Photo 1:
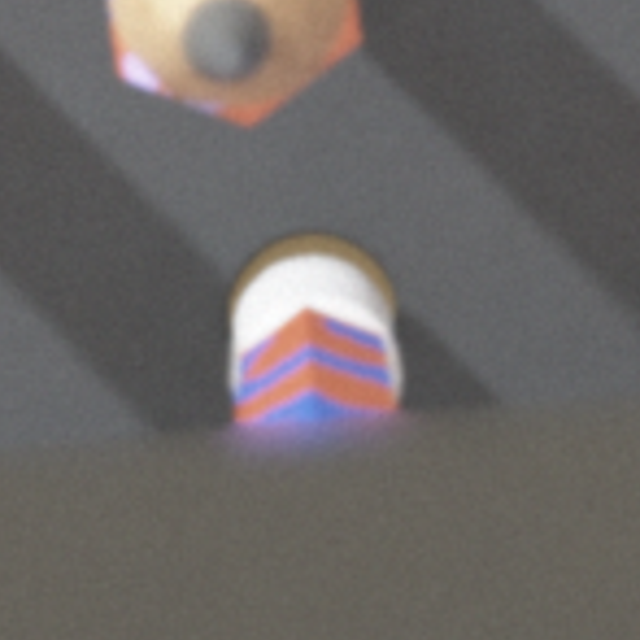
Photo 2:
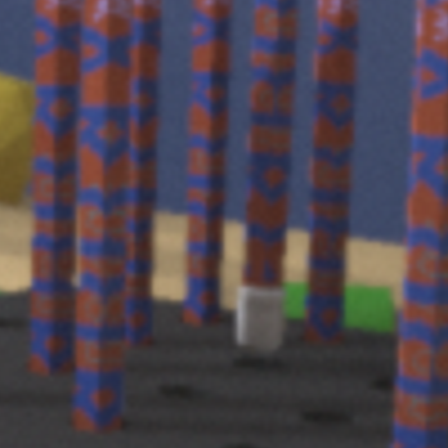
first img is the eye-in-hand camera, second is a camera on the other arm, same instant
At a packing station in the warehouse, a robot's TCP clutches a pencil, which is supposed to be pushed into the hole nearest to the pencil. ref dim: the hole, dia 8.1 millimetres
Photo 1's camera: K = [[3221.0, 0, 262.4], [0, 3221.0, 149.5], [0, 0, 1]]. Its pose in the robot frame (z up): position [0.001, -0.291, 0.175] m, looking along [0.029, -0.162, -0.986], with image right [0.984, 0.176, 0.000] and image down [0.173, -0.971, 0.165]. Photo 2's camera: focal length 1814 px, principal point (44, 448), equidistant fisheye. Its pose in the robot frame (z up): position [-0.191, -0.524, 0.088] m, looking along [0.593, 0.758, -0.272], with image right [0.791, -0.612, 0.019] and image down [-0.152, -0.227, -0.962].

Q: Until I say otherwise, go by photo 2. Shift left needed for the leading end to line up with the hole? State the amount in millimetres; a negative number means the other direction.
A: 0.0
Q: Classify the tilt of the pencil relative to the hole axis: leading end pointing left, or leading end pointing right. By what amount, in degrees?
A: 1 deg left
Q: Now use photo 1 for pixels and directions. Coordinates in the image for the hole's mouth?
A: (313, 318)
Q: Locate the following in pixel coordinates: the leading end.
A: (312, 330)
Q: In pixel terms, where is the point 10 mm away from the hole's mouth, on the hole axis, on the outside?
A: (316, 366)
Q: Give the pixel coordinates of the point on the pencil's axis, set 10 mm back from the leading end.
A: (316, 382)
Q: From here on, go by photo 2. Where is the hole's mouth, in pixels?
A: (258, 362)
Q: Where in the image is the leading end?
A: (259, 347)
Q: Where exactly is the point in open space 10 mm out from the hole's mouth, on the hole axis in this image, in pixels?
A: (261, 301)
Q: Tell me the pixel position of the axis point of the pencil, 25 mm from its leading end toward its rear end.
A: (267, 192)
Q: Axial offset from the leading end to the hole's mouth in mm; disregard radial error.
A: 2.5 mm
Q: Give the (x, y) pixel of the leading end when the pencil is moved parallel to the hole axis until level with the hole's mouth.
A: (258, 362)
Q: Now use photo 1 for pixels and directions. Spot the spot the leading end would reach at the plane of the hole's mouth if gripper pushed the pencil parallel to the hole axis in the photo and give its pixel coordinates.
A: (312, 318)
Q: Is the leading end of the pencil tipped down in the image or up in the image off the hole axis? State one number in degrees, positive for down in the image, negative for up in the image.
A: -1
